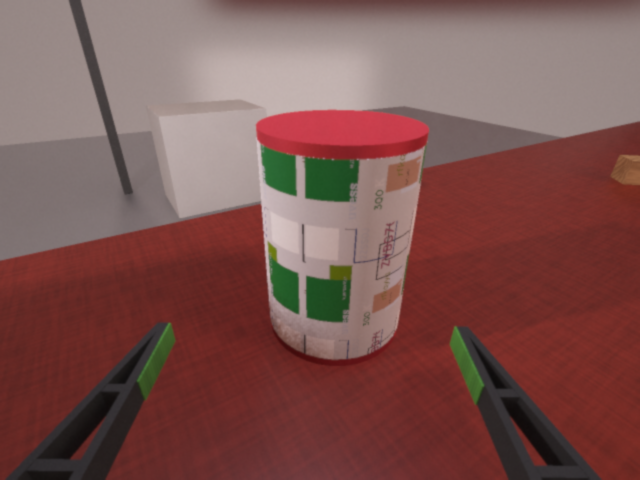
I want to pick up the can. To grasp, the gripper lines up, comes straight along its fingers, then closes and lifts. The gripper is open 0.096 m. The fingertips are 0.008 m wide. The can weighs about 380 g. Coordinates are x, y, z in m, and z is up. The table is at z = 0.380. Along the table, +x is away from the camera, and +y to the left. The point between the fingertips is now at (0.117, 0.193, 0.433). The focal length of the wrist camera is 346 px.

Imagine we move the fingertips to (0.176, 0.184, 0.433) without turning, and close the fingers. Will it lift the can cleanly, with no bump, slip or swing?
Yes

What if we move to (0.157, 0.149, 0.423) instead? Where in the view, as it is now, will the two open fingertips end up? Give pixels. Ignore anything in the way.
(306, 287) and (515, 289)
